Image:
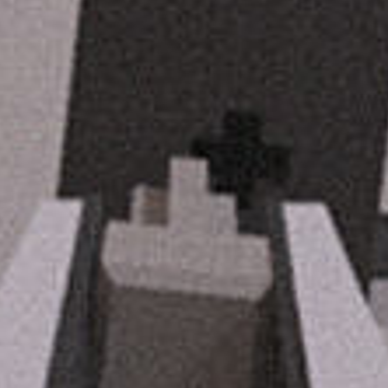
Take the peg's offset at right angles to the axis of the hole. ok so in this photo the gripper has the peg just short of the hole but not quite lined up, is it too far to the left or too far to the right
too far to the left
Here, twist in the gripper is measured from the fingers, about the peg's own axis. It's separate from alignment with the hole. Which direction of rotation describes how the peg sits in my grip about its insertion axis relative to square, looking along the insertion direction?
Clockwise
